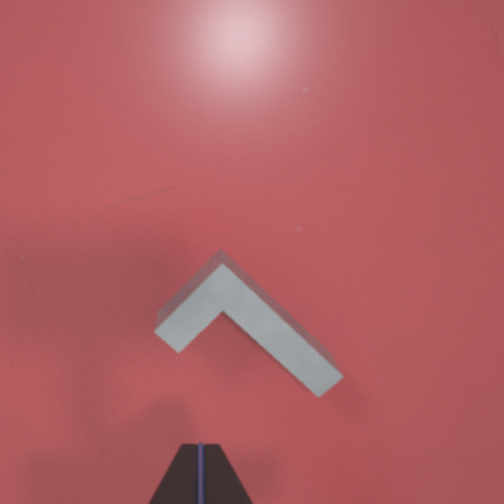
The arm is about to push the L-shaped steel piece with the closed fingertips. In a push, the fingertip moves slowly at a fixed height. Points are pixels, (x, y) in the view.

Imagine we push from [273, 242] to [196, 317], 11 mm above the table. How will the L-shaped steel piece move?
It slides, and turns counterclockwise by about 45° (seen from above).
